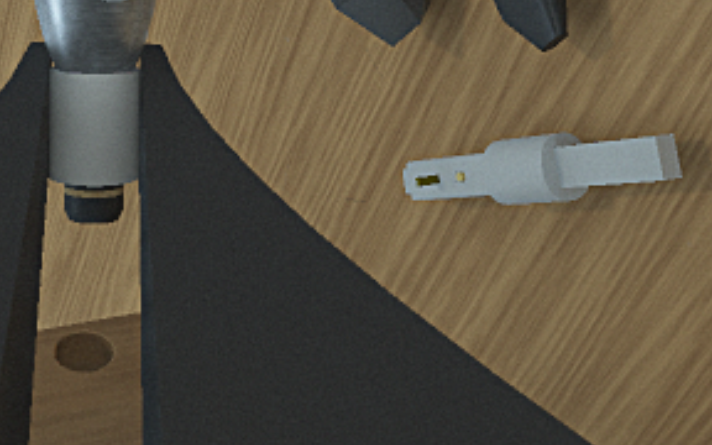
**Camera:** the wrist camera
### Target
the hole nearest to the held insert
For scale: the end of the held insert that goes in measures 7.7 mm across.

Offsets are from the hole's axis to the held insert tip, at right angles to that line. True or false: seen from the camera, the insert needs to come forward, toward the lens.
False
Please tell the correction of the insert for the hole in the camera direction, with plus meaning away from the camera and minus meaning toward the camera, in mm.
+4 mm
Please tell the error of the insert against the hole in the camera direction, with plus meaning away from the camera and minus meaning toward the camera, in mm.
-4 mm
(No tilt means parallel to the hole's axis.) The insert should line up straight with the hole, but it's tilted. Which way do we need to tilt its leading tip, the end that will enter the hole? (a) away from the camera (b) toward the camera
a
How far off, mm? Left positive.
-1 mm
